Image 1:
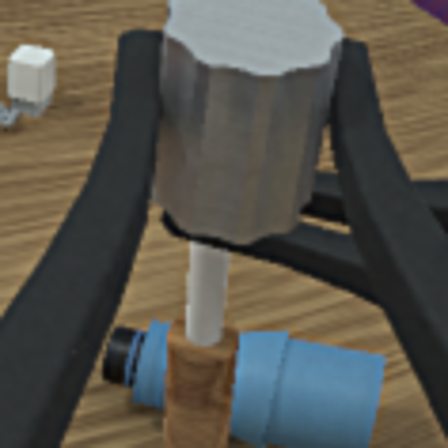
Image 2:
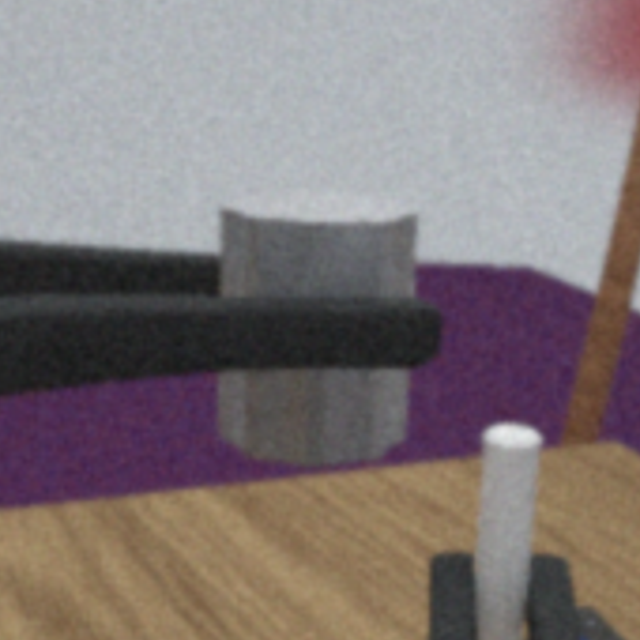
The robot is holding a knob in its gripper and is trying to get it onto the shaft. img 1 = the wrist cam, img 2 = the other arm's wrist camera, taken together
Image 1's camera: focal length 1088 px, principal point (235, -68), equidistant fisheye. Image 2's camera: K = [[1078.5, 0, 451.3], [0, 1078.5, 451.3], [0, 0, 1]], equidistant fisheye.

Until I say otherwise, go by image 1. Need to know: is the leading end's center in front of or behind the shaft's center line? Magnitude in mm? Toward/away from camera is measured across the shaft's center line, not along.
In front, 21.6 mm

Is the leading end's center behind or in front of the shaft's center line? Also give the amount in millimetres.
In front, 21.6 mm

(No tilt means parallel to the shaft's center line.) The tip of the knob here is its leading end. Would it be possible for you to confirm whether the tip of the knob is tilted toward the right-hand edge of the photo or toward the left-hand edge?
It is tilted toward the left-hand edge.
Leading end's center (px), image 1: (229, 189)
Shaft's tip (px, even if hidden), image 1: (222, 86)
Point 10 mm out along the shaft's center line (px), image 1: (227, 25)
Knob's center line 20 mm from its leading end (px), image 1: (249, 52)
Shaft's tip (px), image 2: (512, 433)
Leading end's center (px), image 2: (312, 432)
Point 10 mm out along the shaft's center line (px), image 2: (518, 343)
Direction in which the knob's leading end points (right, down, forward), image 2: [-0.07, 0.93, 0.37]
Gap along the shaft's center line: 0.5 mm
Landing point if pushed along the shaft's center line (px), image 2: (312, 437)
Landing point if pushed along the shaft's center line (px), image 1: (229, 193)
